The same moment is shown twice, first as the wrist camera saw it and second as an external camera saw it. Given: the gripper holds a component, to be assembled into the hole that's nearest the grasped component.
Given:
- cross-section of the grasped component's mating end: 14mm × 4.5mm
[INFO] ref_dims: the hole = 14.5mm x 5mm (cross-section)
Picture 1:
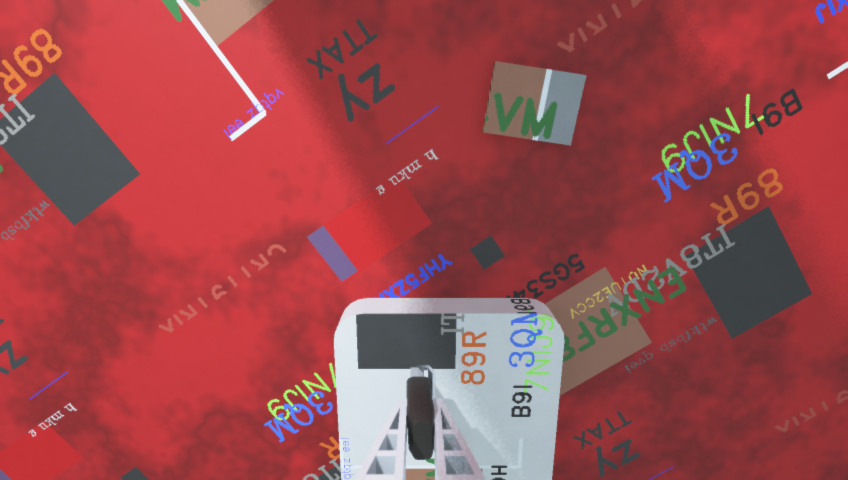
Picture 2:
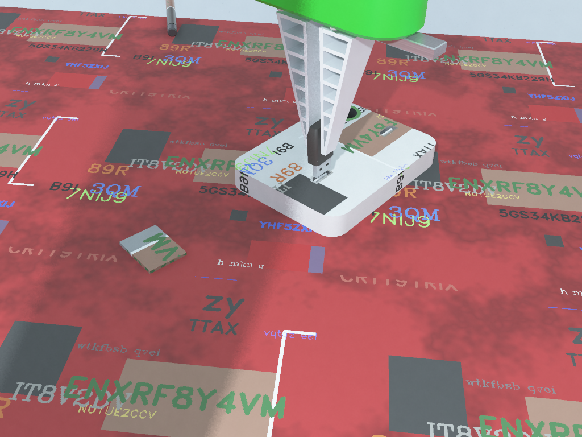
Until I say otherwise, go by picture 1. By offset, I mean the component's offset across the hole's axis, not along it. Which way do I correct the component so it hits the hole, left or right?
right
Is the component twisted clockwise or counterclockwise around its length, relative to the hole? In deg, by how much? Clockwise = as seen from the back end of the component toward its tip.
0°
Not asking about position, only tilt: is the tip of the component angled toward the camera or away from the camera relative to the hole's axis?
away
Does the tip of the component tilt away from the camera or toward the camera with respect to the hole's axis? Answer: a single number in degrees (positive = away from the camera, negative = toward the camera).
3
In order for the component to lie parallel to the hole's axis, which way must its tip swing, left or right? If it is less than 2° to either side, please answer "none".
right
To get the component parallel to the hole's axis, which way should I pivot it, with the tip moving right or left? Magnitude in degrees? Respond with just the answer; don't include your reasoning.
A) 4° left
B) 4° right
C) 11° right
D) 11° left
B
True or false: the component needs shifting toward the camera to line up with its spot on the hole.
False
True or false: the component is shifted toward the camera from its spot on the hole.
True
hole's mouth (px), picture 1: (425, 384)
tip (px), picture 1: (416, 384)
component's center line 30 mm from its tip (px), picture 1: (422, 435)
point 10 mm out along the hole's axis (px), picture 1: (426, 400)
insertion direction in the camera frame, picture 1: [0.00, -0.26, 0.96]
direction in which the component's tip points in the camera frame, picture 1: [-0.06, -0.22, 0.97]
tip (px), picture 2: (321, 171)
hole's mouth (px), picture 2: (320, 175)
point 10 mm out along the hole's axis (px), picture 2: (321, 162)
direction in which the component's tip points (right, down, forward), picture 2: [0.06, 0.79, 0.62]
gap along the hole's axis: 0.007 m
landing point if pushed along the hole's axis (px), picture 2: (320, 181)
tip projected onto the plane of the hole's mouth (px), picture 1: (416, 374)
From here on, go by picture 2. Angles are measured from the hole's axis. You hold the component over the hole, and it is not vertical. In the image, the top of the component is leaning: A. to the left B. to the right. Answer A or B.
A
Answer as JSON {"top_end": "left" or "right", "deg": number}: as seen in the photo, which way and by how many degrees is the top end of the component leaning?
{"top_end": "left", "deg": 5}
